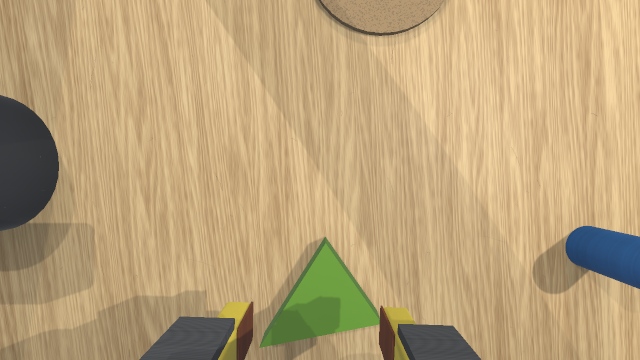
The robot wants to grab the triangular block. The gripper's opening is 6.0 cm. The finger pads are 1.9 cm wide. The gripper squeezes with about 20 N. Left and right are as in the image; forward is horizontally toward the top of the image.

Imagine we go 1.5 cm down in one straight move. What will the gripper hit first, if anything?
Nothing
